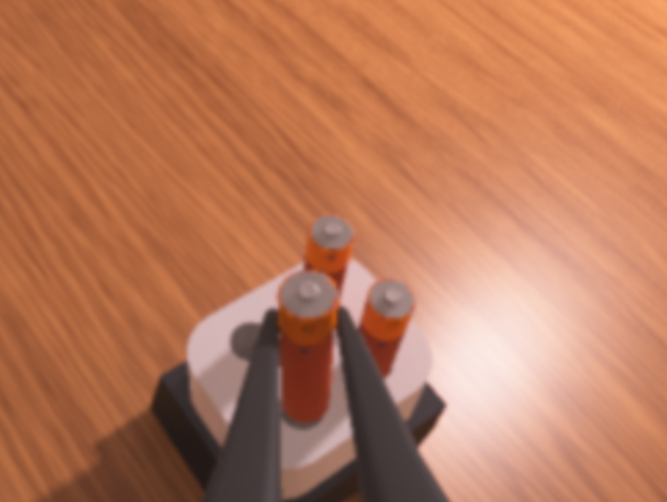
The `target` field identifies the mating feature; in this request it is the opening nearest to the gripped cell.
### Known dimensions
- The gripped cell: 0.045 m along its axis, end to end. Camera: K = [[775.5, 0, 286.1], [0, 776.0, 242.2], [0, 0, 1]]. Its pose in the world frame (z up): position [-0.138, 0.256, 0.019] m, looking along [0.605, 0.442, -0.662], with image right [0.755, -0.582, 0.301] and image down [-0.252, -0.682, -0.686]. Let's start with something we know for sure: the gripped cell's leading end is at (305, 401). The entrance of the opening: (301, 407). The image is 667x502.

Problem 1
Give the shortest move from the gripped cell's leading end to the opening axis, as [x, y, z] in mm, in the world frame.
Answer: [2.2, 3.0, 0.7]

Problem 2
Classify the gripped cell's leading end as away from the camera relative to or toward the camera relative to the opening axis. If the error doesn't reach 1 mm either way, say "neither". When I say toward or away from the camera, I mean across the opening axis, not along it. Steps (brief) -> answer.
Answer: Tip at (305, 401), opening at (301, 407)
Gap along the axis ≈ 12.2 mm
Pushed straight in, it lands at (301, 422)
Its miss has a component of 15.0 px toward the camera
Scale that way ≈ 4.03 px/mm
Offset = 15.0 / 4.03 = 3.7 mm
Answer: Toward

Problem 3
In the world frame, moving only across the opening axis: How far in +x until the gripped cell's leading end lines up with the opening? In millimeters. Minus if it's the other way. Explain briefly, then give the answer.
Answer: Move right ≈ -0.6 mm, along [0.66, -0.72, 0.21]
Move away from the camera ≈ 3.7 mm, along [0.69, 0.69, 0.22]
x: -0.6 × 0.66 + 3.7 × 0.69 = 2.2 mm
Answer: +2.2

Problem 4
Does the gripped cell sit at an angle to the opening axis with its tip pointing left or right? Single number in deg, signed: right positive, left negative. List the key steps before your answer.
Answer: Tip at (305, 401)
30 mm back along its center line: (306, 333)
If it were straight, that would be at (318, 335)
The difference has a component of 11.7 px left
At about 5.34 px/mm, that's 11.7 / 5.34 = 2.2 mm
Its back end leans asin(2.2 / 30) = 4° that way, so its tip points right
Answer: +4
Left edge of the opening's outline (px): (278, 403)
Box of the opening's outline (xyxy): [278, 386, 325, 429]
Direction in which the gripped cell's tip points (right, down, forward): [0.01, 0.59, 0.81]
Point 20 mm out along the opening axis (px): (308, 369)
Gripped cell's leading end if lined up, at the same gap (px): (305, 385)
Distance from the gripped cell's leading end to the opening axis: 3.8 mm
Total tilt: 4 degrees
